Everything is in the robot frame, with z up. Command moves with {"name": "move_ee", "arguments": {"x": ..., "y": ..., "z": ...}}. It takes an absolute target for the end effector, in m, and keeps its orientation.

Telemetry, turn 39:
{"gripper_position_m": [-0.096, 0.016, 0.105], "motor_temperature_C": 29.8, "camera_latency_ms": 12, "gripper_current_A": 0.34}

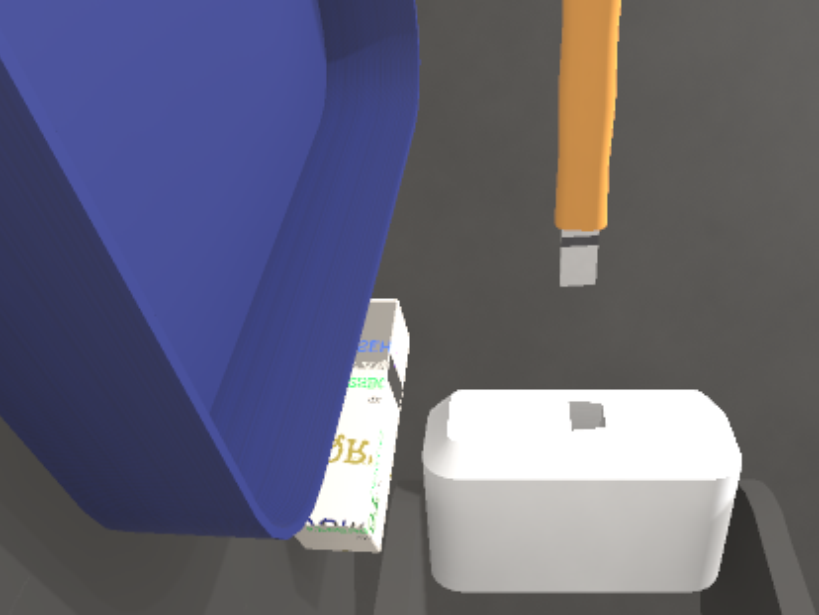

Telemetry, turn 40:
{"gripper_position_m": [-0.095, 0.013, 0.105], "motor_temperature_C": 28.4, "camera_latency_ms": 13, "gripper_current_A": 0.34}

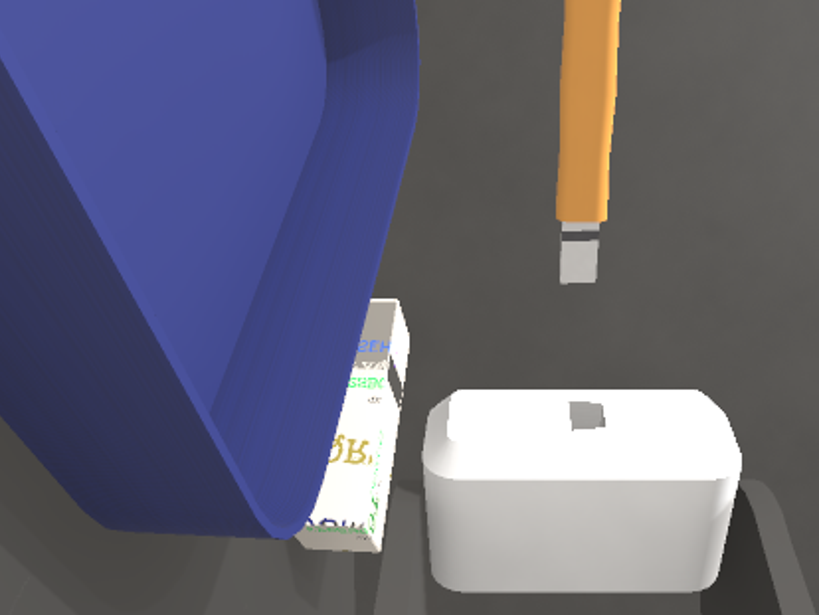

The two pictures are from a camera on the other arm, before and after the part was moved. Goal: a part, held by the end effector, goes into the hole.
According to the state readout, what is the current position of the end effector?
[-0.095, 0.013, 0.105]
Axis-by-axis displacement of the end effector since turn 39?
[0.001, -0.003, 0.000]
